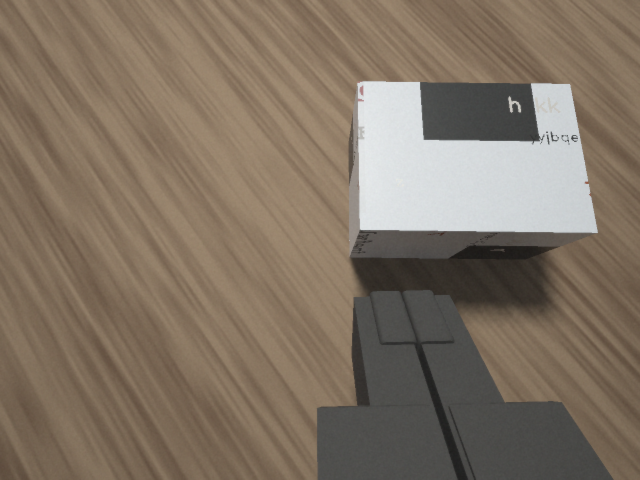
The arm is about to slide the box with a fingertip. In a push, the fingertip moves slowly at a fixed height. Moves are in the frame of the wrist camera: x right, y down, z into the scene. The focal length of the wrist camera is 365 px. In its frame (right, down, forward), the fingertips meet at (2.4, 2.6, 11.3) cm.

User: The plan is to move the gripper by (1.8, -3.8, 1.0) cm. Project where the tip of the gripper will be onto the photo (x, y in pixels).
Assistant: (445, 204)

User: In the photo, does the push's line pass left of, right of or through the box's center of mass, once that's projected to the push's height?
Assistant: Through it

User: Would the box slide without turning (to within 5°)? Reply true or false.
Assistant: true

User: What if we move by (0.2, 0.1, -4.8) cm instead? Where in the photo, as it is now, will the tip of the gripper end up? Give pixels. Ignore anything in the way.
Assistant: (463, 393)

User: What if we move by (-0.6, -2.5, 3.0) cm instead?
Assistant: (365, 241)
